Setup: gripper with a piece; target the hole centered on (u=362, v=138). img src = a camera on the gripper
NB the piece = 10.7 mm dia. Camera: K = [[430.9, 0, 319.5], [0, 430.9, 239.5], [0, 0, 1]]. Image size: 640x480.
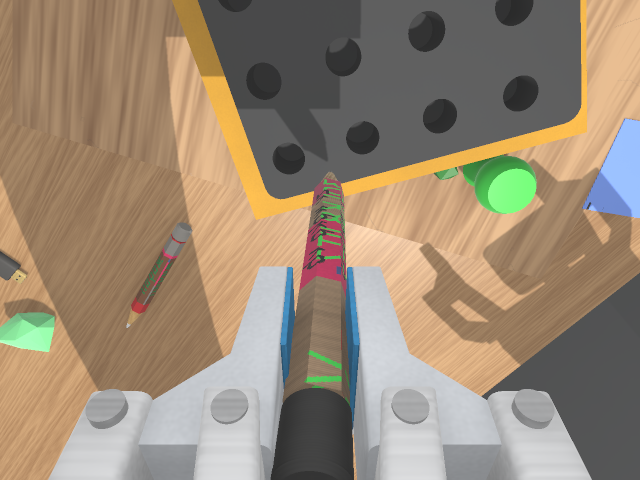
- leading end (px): (330, 171)
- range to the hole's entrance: 17.9 cm
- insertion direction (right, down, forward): [0.00, -0.45, 0.89]
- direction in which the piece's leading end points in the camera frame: [0.04, -0.44, 0.90]
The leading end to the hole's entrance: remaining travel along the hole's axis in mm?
Can't tell exactly from nearly end-on: probably 5 to 24 mm. A look from the side would settle it.
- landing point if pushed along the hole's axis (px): (330, 166)
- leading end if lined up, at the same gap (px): (364, 142)
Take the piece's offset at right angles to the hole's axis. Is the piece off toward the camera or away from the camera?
away from the camera
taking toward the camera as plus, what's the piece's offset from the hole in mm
-8.4 mm
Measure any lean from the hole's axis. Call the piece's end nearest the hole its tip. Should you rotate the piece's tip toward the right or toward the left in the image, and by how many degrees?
Toward the left, 2°
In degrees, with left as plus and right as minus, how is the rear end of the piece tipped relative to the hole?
+2°
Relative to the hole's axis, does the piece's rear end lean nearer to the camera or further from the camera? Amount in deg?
nearer, 1°
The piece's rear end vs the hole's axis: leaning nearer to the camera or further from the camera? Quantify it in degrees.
nearer, 1°
